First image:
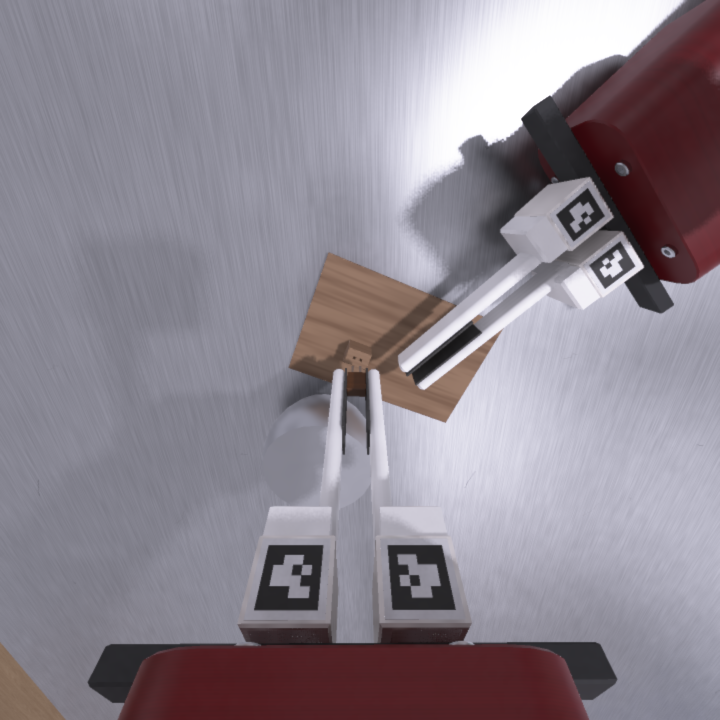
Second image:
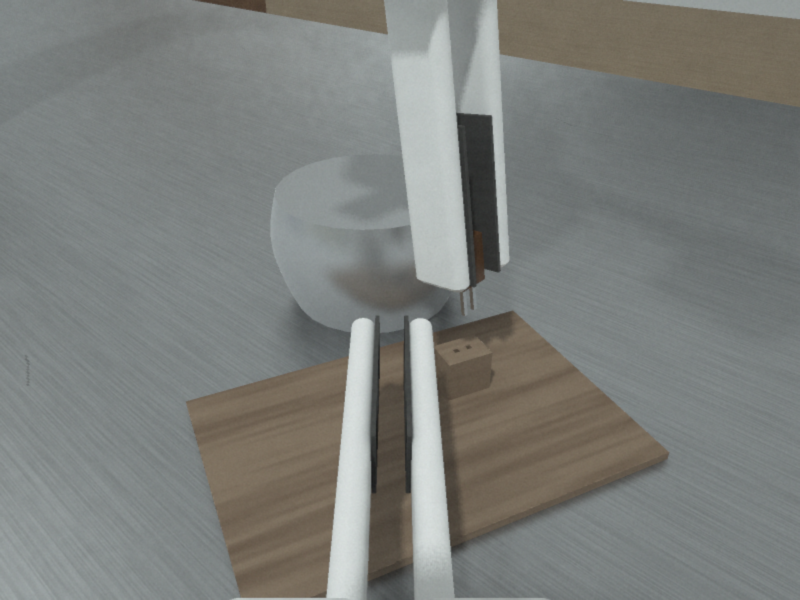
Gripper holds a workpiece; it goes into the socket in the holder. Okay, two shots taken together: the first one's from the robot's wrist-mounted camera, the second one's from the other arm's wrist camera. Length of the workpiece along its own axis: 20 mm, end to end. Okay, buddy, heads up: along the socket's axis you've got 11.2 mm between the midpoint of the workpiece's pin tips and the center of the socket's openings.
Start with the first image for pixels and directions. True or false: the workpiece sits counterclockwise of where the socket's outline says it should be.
True.
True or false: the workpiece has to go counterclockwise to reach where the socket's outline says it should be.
False.
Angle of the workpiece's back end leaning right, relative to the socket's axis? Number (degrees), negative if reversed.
0
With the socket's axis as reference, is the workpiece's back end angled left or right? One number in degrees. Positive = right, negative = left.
0
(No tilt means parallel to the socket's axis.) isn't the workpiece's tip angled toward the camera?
yes
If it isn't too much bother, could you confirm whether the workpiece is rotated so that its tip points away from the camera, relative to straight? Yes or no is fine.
No
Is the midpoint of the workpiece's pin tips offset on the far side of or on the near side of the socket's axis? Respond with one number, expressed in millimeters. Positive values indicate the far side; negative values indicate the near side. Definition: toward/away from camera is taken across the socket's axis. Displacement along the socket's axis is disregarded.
-1.0
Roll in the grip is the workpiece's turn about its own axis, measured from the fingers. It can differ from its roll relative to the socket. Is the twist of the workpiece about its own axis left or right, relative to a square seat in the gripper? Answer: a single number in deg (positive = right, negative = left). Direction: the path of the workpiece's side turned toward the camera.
0
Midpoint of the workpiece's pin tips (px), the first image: (356, 366)
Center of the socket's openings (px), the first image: (357, 359)
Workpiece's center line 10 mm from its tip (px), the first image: (356, 379)
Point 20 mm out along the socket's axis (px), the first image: (357, 377)
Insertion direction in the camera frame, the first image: [0.00, -0.41, 0.91]
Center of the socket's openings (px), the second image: (462, 348)
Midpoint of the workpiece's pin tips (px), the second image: (469, 311)
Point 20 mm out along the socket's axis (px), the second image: (466, 279)
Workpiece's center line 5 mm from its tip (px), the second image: (467, 293)
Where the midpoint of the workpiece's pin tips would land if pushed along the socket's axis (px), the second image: (467, 349)
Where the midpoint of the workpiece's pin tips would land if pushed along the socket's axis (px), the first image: (356, 357)
